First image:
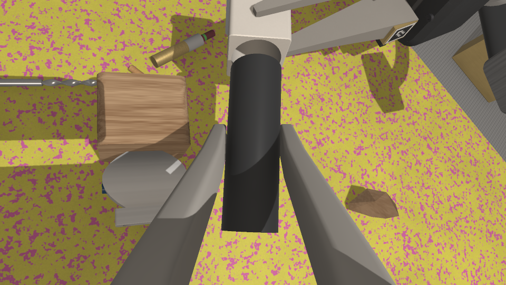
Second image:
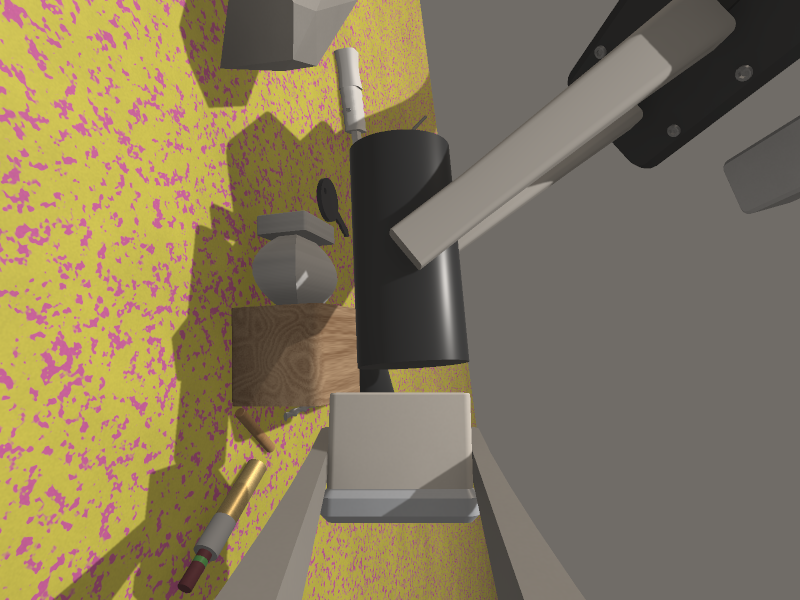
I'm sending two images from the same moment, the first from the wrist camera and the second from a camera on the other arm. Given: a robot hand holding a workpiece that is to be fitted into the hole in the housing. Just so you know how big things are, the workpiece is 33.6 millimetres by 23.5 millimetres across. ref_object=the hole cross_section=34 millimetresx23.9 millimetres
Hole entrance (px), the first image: (256, 59)
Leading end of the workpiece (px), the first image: (255, 71)
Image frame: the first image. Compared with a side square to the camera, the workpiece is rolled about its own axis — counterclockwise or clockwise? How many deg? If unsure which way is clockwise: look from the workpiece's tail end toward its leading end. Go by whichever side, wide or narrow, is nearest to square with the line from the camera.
Clockwise, 5 degrees
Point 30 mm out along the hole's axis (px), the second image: (400, 294)
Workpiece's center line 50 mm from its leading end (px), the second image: (403, 210)
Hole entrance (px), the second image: (400, 393)
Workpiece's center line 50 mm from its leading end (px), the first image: (251, 178)
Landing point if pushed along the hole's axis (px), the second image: (413, 393)
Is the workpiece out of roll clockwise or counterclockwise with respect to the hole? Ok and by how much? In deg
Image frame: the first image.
0 degrees
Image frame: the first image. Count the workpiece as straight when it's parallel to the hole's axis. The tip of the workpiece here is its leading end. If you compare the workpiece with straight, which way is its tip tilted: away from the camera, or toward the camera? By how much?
Toward the camera, 3 degrees
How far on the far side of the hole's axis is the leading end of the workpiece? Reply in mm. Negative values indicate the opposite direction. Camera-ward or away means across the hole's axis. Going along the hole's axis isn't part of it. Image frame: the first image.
-4.1
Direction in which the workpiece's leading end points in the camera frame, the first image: [0.04, -0.97, 0.24]
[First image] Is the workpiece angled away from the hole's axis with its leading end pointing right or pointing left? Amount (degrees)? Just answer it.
Right, 2 degrees
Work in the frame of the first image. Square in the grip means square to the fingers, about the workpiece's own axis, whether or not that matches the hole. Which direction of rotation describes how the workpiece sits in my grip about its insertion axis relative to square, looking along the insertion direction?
Clockwise
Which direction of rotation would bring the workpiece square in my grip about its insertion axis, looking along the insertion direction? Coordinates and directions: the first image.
Counterclockwise
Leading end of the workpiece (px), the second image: (413, 364)
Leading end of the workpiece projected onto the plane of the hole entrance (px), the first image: (256, 55)
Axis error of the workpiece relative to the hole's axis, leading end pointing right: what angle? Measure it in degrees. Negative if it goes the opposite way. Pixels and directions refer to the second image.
3
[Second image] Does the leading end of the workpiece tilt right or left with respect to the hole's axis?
Right
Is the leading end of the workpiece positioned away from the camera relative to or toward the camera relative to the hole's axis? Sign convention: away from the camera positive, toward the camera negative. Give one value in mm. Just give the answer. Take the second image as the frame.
0.5
